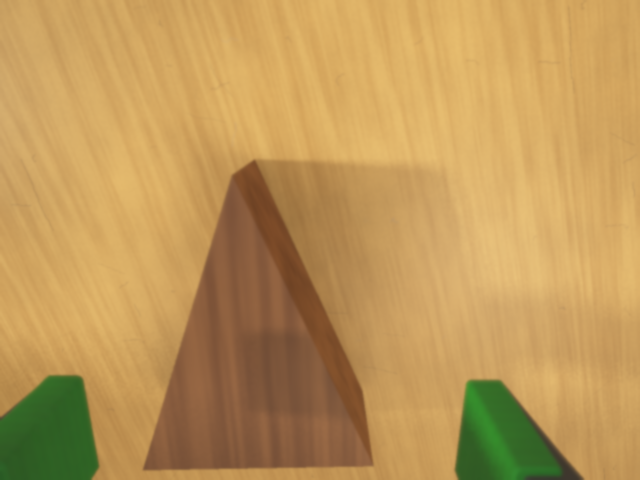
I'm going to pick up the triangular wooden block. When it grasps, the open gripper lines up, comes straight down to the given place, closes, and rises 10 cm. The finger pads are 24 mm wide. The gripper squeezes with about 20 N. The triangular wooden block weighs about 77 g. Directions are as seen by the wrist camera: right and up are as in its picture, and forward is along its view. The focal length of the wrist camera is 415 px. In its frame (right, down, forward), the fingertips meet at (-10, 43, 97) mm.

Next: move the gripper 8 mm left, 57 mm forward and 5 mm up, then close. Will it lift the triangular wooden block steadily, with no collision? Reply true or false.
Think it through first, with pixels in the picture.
Open fingertips: (154, 342) and (385, 344)
Their height above the table: 6 mm
Way in: clear.
The fingers overlap it by 32 mm from their tips.
Width at the pads: 62 mm
Once gripped, the pads press on it about 20° from head-on.
Weight: about 77 g
Center of mass: (259, 350), 5 mm horizontally from the middle of where it's gripped
The pads can hold that.
Answer: true

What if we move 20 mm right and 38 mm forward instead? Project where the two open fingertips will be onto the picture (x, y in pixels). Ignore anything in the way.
(218, 372) and (483, 375)

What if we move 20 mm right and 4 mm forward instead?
(185, 415) and (536, 418)

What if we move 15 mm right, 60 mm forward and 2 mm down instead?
(218, 357) and (445, 360)
